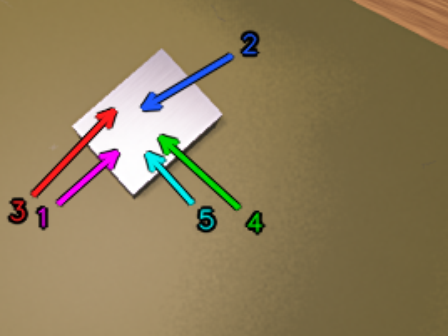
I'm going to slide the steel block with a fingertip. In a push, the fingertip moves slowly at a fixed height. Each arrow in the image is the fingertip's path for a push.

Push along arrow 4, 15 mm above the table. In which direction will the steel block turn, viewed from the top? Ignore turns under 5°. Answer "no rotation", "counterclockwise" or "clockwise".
no rotation
